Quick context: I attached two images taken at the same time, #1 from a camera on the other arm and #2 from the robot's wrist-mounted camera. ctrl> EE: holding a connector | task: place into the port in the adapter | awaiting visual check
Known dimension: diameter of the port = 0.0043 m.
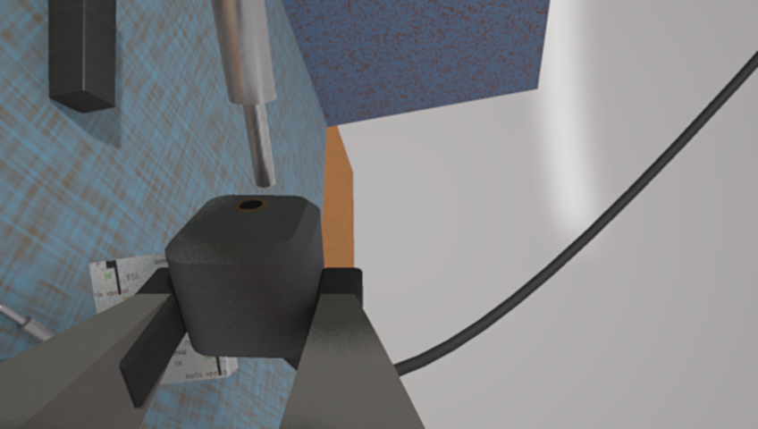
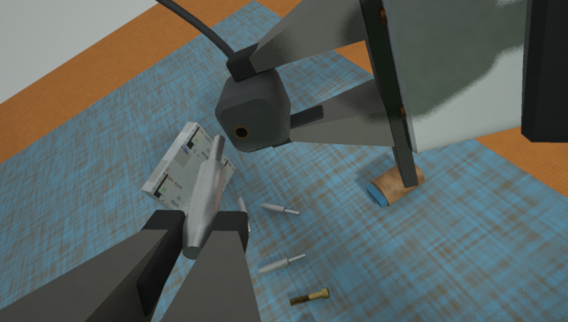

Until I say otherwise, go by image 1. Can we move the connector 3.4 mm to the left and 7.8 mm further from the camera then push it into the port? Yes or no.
No. That move goes the wrong way. Swing the connector's rear end 5° further from the camera, pivoting on its leading end. Shift the connector 3.4 mm to the left and 7.8 mm nearer to the camera. Then push it straight in.
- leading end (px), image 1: (265,185)
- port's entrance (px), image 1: (250,204)
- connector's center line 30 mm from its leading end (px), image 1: (242,26)
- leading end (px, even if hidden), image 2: (220,138)
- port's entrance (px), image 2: (241,132)
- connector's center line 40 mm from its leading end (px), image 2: (200,223)
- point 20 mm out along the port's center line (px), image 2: (233,169)
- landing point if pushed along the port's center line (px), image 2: (220,138)
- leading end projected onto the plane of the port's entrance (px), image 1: (266,186)
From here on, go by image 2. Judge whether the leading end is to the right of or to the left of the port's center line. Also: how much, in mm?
left, 6.9 mm
